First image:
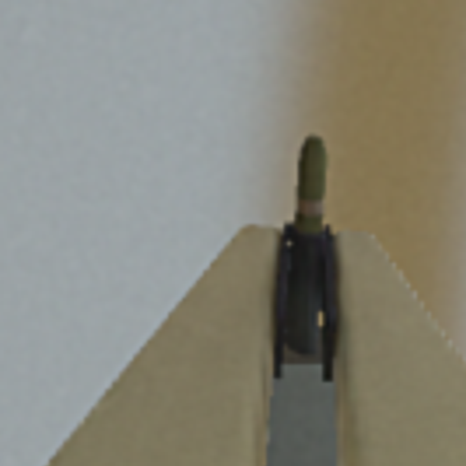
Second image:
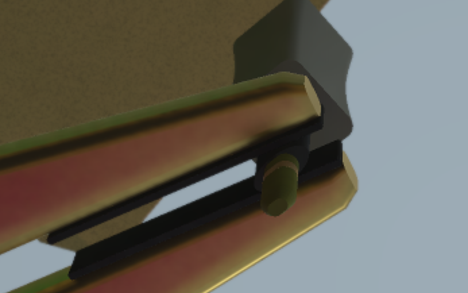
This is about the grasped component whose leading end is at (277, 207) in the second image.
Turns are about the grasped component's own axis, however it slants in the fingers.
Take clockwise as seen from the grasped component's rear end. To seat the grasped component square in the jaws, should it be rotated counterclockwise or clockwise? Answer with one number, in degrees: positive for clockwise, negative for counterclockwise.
-16
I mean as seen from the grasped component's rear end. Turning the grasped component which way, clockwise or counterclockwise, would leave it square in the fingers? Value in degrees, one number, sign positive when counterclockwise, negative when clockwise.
16
